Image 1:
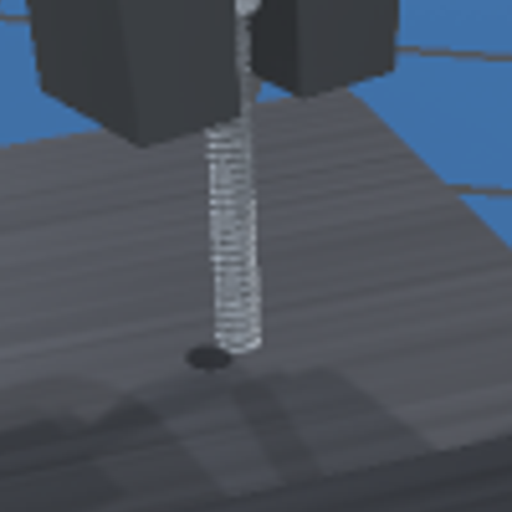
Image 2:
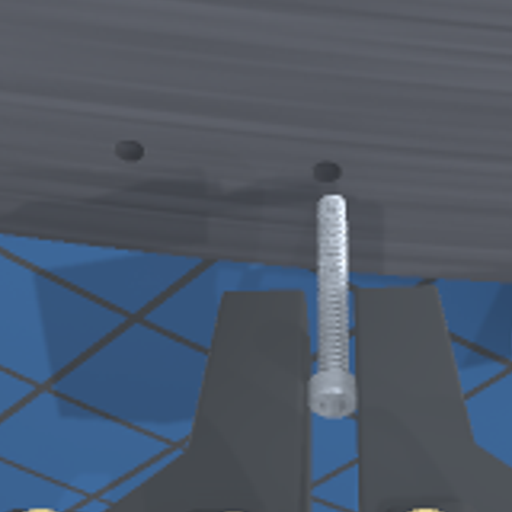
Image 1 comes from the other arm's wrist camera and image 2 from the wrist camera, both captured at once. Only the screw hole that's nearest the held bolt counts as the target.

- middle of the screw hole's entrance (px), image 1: (209, 357)
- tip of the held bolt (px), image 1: (238, 344)
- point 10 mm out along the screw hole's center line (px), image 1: (211, 226)
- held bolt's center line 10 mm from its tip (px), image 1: (233, 208)
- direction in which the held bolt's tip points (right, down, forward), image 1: [0.01, 0.94, 0.34]
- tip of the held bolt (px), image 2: (332, 203)
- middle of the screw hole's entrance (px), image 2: (326, 172)
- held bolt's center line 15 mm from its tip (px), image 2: (332, 309)
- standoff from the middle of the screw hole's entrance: 2.1 mm
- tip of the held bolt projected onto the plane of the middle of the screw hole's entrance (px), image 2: (331, 188)
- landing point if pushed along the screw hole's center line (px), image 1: (237, 372)
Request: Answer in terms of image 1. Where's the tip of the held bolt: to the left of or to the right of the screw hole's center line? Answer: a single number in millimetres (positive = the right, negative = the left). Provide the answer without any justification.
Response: 1.9
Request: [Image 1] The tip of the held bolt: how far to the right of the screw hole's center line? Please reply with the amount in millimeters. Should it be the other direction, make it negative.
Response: 1.9
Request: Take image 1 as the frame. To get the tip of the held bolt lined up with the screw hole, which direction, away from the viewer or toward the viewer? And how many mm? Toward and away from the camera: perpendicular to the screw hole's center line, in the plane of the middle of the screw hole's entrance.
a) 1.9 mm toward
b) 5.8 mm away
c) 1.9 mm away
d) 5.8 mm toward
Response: c
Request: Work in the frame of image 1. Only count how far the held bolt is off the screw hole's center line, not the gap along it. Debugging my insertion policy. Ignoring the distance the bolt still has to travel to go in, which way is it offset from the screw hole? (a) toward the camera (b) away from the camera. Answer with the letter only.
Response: a
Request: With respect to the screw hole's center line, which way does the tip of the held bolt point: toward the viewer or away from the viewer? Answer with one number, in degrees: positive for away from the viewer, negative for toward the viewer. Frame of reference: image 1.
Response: -3
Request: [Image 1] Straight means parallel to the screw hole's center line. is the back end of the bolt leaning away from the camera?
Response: yes
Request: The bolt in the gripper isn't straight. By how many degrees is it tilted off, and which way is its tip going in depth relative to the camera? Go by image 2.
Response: 4°, tip away from the camera
